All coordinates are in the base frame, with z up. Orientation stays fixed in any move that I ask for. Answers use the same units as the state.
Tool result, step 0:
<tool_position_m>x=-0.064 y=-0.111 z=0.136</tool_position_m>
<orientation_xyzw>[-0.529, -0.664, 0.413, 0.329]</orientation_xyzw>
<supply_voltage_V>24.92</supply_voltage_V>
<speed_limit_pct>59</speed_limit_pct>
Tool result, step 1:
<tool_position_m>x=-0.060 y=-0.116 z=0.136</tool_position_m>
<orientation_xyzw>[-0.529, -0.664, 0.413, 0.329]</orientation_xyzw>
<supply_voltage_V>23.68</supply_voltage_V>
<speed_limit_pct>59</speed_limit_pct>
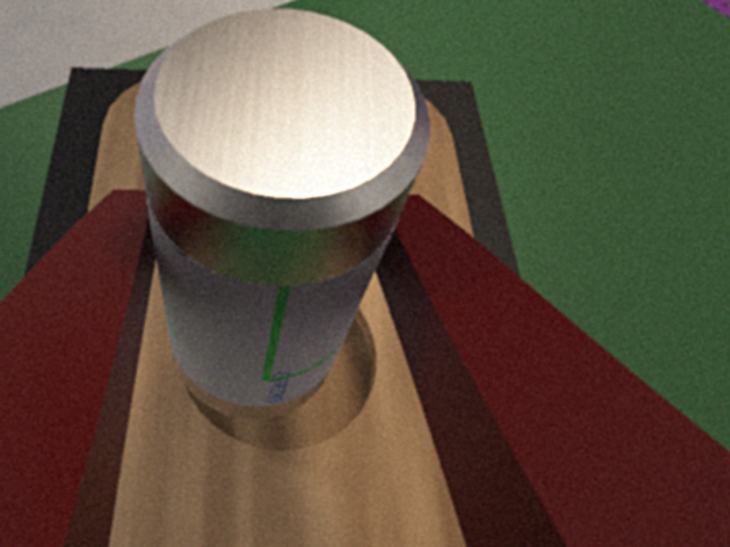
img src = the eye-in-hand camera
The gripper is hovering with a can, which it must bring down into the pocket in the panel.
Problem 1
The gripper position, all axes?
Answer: x=-0.060 y=-0.116 z=0.136
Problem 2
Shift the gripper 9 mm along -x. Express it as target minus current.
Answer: x=-0.009 y=0.000 z=0.000
